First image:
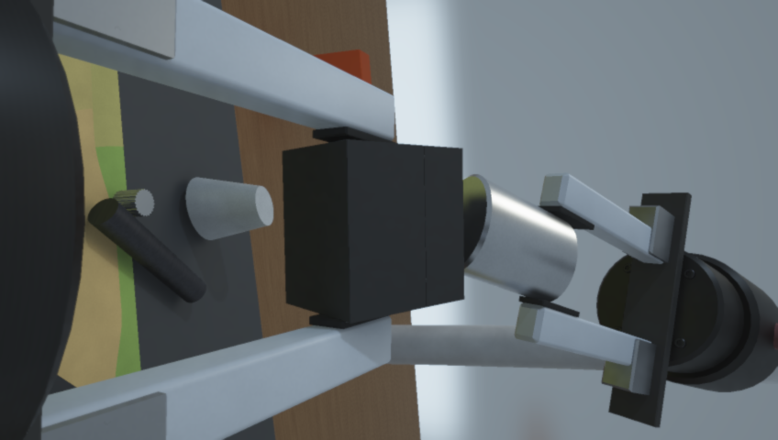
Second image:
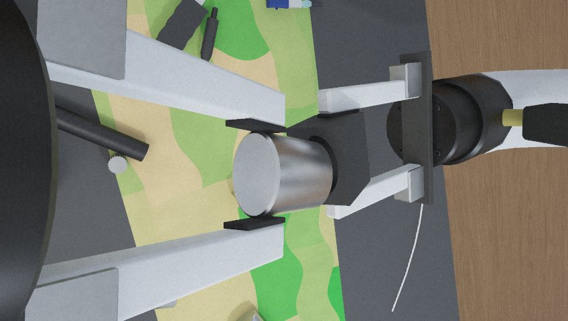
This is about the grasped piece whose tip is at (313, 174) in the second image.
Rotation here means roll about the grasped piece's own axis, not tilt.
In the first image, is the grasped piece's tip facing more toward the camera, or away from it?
Toward
